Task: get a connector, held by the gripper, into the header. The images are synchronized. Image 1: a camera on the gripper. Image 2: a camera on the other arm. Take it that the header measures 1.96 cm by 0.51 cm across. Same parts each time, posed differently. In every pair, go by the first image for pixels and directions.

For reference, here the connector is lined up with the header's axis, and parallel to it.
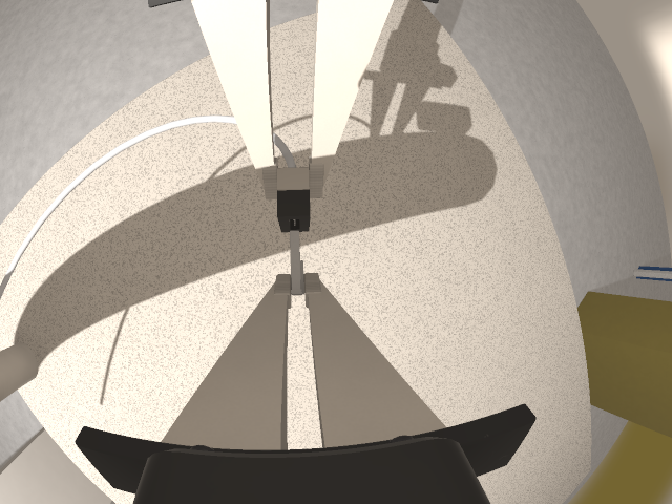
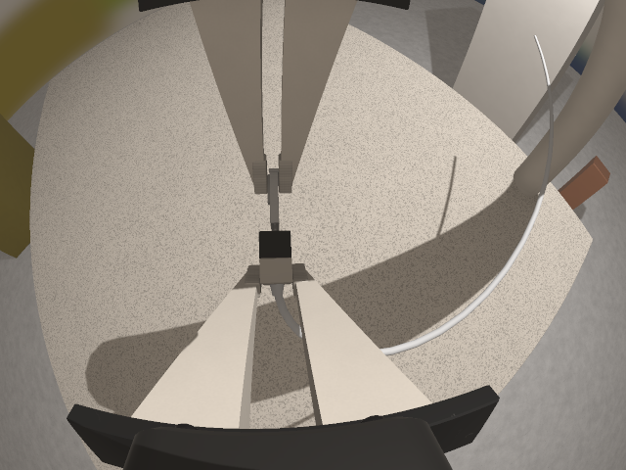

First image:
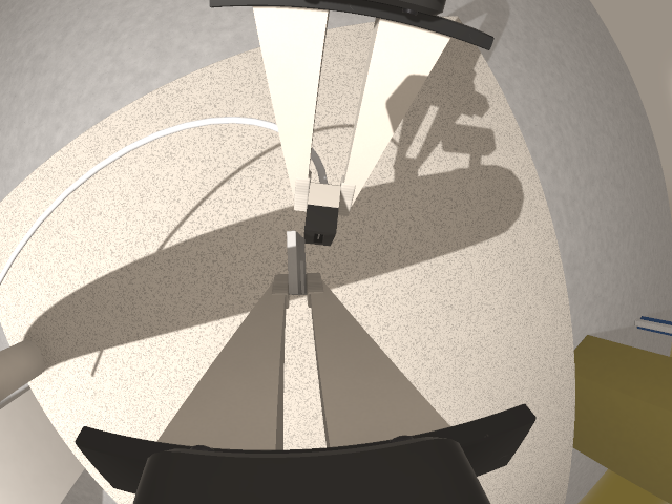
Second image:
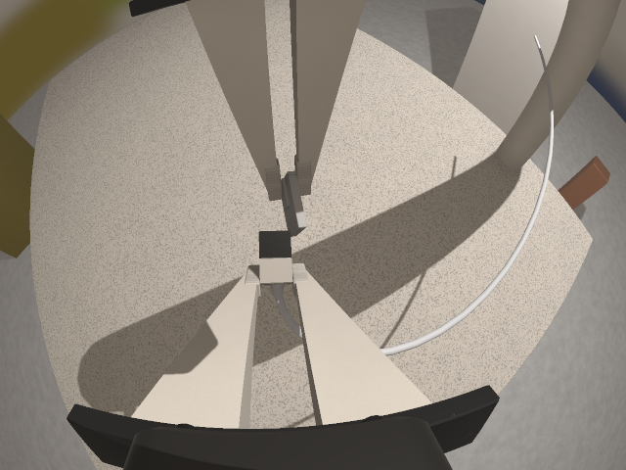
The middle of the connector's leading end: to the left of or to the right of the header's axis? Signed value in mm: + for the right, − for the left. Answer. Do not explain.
-12
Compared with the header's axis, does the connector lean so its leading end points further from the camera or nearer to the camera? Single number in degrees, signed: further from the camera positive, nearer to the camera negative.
-0.3
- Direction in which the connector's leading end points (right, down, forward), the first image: [-0.06, -0.98, 0.17]

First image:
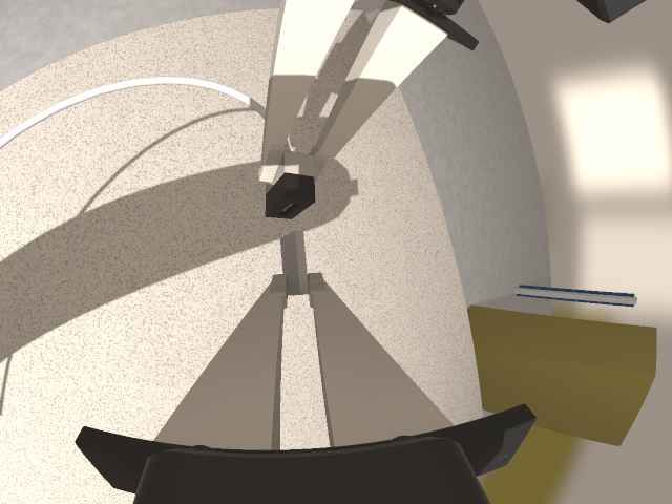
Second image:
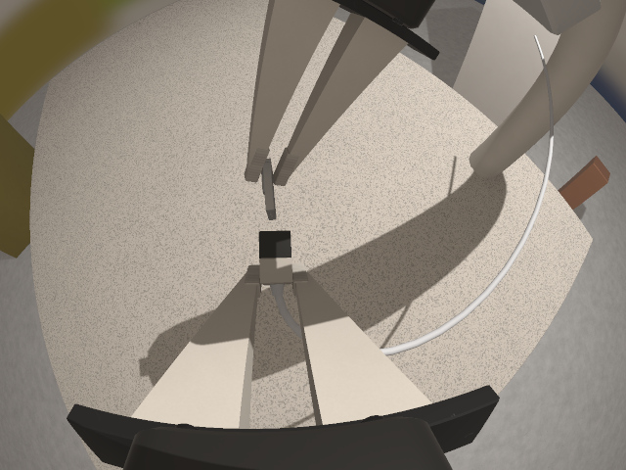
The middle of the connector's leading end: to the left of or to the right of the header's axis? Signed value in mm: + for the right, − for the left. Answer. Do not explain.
1
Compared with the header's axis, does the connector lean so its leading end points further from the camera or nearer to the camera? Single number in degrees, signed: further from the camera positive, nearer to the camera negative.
-2.9
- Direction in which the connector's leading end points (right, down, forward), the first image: [-0.10, -0.99, 0.11]

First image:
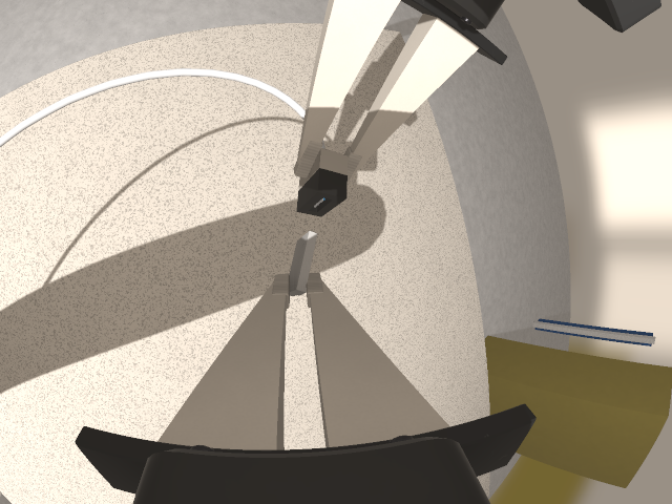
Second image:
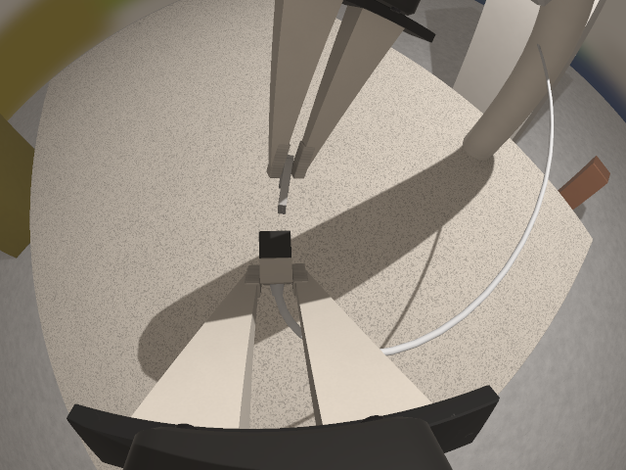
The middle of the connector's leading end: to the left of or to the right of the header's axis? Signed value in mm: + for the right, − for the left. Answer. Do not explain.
-6
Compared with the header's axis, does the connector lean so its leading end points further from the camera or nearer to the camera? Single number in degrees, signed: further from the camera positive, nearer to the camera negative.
4.8
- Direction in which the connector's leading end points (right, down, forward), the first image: [0.17, -0.93, 0.33]
